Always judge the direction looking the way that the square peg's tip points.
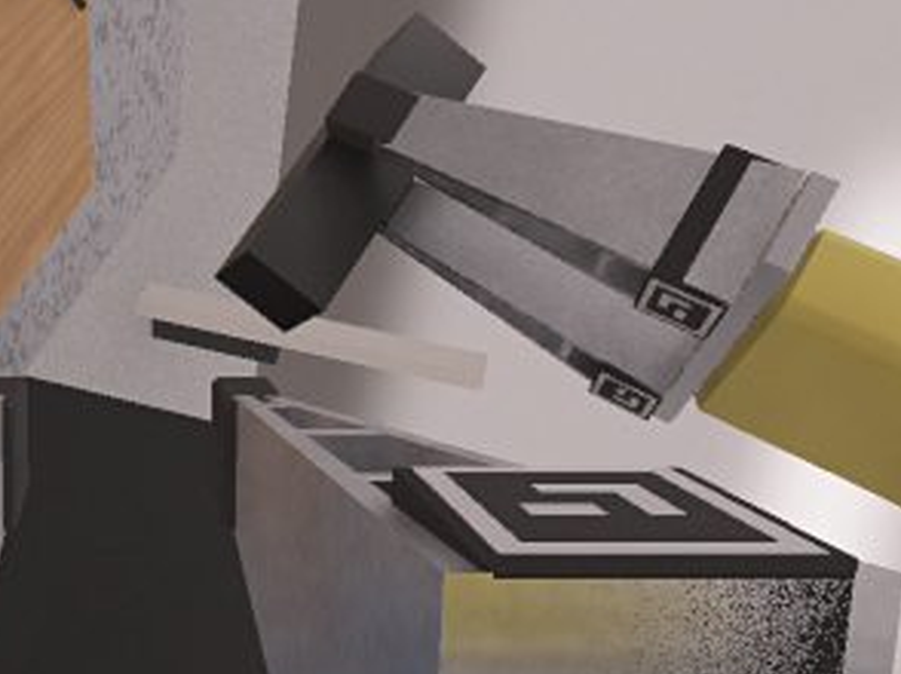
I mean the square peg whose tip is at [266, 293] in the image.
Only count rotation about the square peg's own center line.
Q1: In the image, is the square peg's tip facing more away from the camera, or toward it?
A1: toward
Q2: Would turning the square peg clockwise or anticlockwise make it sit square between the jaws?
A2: clockwise
